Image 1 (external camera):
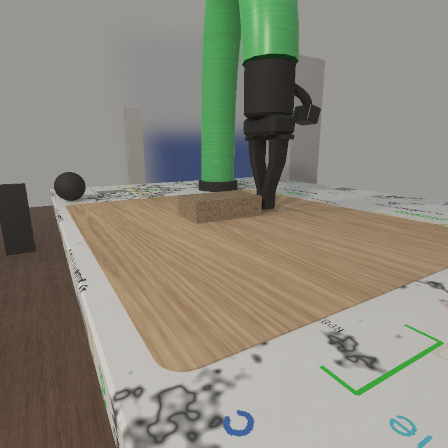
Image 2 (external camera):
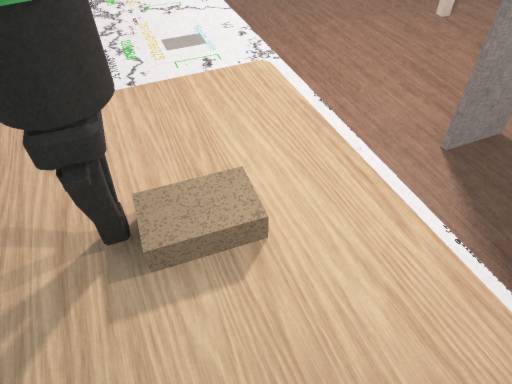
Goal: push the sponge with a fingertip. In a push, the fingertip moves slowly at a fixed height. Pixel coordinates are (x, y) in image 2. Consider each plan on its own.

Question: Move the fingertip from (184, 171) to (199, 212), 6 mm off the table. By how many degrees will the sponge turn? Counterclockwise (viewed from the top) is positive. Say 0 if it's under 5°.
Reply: 0

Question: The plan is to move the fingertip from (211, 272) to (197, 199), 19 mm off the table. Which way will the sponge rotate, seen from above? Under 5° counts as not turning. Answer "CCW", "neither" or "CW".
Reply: neither

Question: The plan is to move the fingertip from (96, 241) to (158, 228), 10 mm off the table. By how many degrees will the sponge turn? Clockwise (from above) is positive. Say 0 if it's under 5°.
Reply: 0
